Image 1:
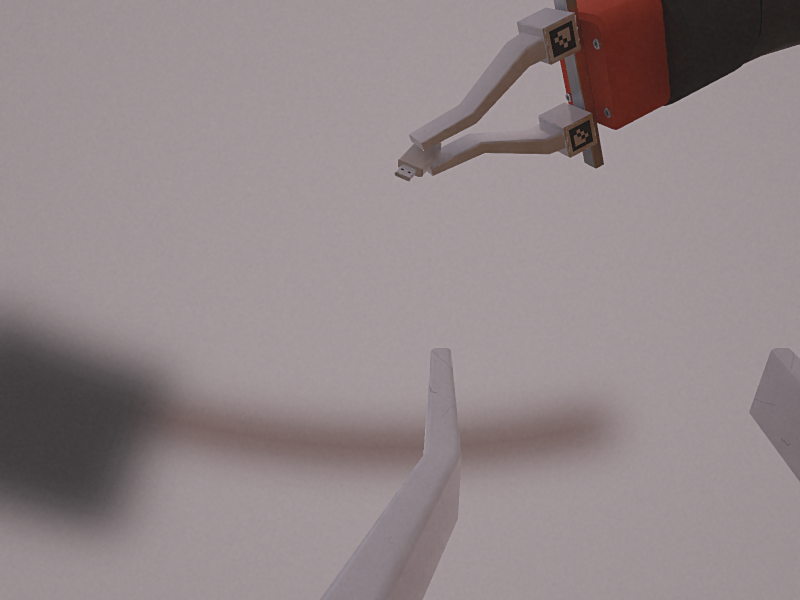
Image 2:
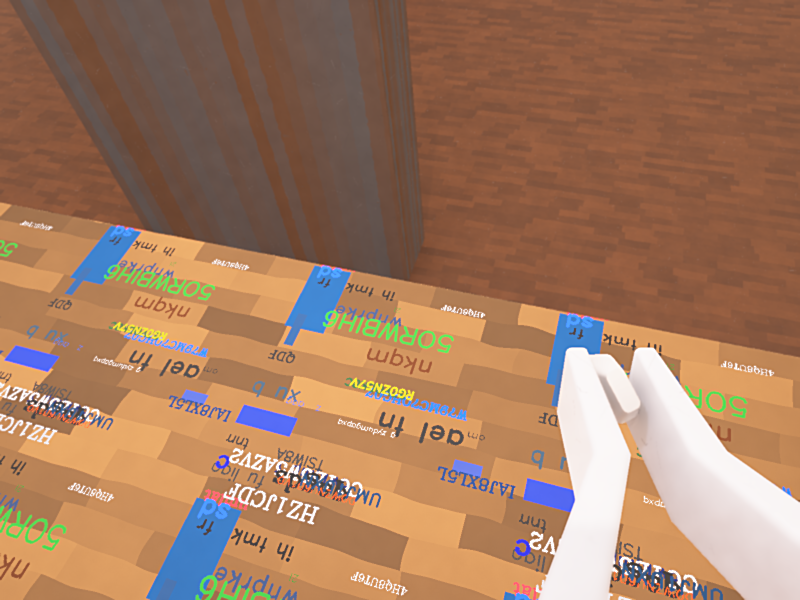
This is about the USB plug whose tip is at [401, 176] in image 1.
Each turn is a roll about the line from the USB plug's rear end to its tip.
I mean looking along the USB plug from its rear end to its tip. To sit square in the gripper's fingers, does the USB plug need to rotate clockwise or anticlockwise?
Clockwise
